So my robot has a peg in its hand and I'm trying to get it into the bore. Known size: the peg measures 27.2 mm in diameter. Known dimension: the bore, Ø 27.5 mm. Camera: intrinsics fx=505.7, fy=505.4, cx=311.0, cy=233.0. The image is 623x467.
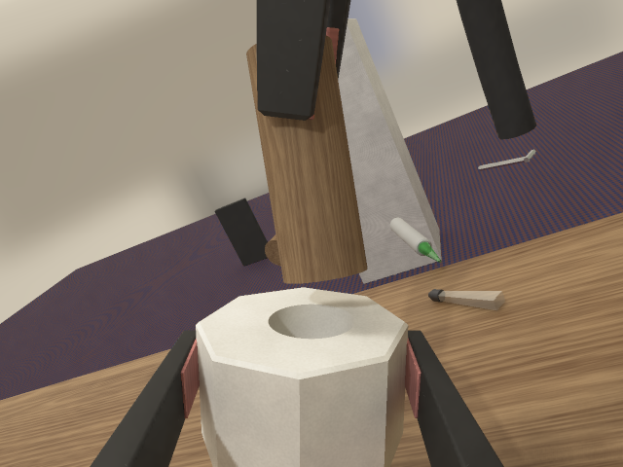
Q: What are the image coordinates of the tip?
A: (325, 274)

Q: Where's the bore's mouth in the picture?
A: (311, 320)

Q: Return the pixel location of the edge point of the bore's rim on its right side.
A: (354, 320)

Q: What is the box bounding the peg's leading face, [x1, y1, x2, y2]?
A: [283, 266, 367, 283]

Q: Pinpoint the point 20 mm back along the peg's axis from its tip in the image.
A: (315, 213)

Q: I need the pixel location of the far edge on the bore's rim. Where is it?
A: (312, 304)

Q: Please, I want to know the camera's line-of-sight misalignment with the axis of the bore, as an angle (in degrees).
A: 67°

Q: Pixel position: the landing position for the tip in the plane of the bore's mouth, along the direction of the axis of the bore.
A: (325, 314)

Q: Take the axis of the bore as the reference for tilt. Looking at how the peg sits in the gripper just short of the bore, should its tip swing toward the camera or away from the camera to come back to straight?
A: Its tip should swing 11° away from the camera.

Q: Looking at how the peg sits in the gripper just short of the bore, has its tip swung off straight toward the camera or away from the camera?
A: Its tip has swung 11° toward the camera.

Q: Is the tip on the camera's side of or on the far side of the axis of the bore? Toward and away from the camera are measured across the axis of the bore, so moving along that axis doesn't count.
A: Far side

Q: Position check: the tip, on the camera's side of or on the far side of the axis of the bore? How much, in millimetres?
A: Far side, 5 mm
